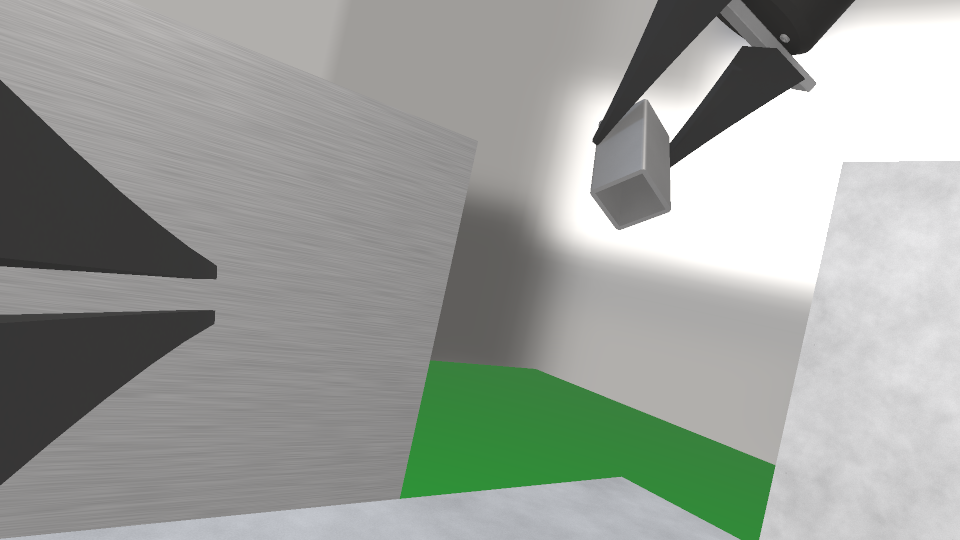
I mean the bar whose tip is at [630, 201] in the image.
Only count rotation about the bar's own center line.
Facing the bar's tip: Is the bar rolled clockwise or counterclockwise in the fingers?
Clockwise
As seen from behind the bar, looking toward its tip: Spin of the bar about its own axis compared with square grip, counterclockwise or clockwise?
Counterclockwise
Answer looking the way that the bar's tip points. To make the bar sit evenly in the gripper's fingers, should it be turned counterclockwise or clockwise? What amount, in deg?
Clockwise, 15°
